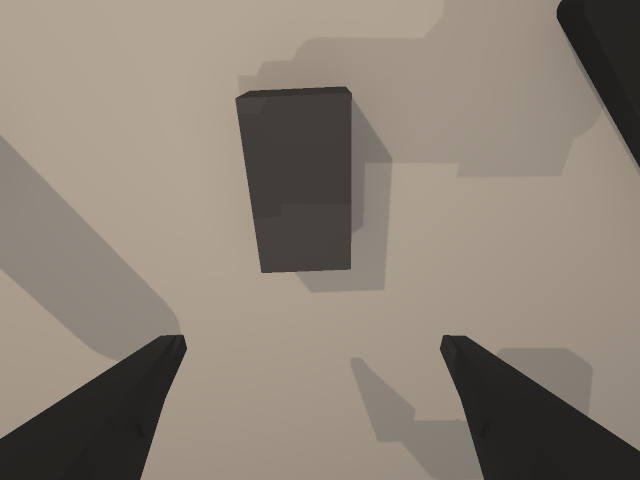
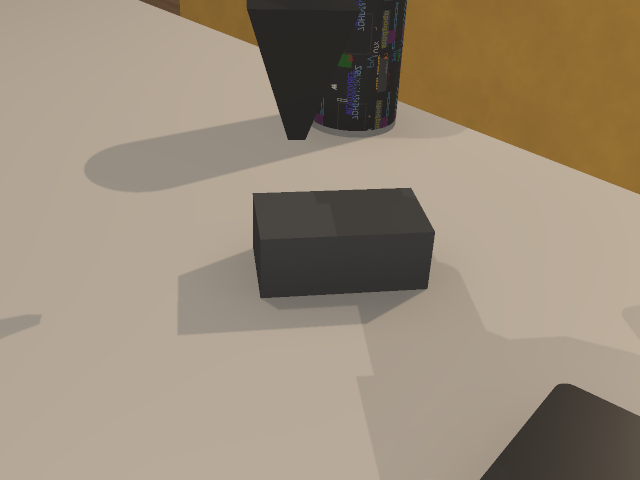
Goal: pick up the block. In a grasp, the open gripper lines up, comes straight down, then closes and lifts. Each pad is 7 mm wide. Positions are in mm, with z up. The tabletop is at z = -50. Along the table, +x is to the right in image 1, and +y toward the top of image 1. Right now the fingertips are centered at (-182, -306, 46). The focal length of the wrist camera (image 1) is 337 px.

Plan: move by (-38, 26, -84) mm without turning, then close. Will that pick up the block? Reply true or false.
false
